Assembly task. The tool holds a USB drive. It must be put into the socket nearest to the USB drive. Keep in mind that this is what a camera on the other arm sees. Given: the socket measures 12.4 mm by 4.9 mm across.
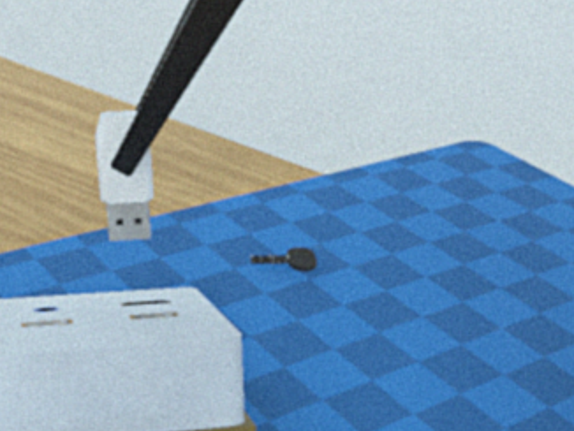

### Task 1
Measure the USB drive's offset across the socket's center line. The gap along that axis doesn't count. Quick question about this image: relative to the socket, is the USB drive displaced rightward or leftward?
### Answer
It's displaced leftward.
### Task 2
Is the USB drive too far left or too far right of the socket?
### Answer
left
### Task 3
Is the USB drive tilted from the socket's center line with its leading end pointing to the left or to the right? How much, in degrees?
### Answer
1 deg right
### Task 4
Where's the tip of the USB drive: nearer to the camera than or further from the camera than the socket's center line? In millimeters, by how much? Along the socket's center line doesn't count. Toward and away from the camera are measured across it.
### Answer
Can't tell exactly from this view: somewhere between 3.0 mm nearer and 9.0 mm further. A closer look or another angle would help.
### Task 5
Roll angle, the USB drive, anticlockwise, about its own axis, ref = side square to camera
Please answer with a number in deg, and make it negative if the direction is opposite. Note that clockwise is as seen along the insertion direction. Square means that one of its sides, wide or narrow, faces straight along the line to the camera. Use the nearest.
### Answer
+2
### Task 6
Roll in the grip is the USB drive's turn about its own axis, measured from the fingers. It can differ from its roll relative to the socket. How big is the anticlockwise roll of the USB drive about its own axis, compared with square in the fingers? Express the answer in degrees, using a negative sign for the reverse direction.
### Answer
+7
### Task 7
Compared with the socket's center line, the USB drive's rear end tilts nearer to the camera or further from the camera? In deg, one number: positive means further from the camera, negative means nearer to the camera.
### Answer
-14
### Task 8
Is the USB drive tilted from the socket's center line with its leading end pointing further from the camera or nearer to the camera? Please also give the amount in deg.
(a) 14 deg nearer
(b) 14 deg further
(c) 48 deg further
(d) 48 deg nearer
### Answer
b
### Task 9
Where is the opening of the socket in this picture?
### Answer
(153,315)
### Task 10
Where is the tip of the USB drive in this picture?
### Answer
(129,237)
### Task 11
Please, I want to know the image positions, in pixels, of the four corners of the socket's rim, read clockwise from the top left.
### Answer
(132,315), (173,312), (175,315), (133,318)
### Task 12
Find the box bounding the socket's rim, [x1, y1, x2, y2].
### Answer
[132, 312, 175, 318]
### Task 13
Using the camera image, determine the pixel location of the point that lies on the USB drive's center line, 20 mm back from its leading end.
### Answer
(125,171)
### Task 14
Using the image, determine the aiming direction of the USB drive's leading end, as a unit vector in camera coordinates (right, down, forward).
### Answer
[-0.02, 0.89, 0.45]
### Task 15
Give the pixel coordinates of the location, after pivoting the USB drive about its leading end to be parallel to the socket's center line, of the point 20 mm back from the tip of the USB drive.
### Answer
(125,168)
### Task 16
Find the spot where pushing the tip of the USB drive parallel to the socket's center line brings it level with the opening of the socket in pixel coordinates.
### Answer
(134,317)
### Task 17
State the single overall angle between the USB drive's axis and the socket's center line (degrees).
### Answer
14
